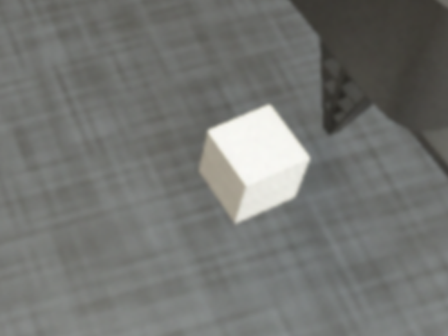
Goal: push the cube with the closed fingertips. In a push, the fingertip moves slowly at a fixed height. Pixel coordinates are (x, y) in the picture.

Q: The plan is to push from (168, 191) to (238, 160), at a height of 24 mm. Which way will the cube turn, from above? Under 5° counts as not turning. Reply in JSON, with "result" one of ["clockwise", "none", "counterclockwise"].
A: {"result": "none"}
